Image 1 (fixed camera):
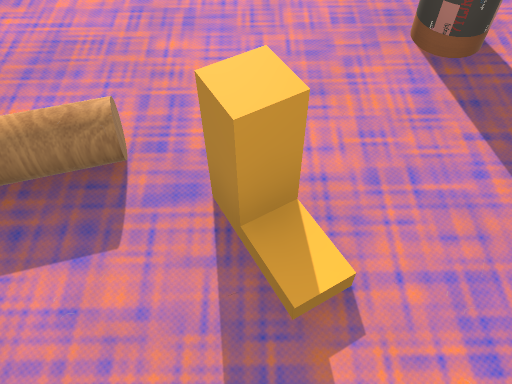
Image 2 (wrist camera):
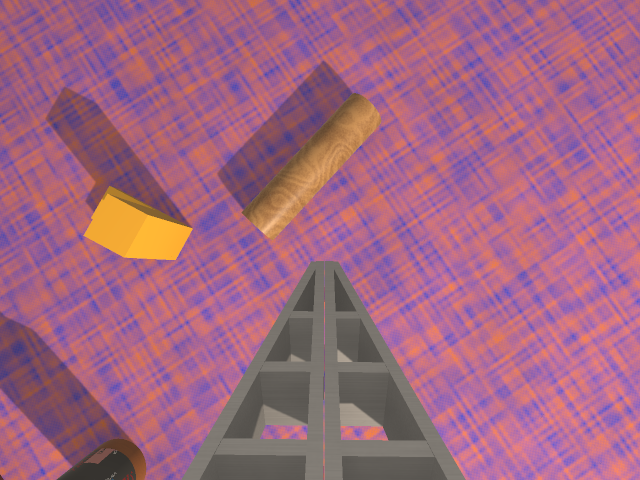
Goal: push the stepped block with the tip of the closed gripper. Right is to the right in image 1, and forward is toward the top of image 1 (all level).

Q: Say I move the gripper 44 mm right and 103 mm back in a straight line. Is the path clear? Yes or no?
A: Yes
